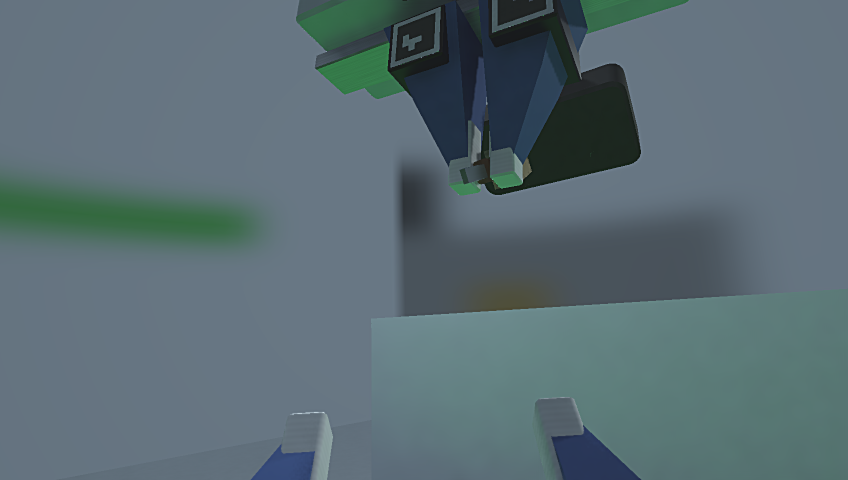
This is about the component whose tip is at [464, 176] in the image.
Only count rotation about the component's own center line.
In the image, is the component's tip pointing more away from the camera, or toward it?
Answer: Toward
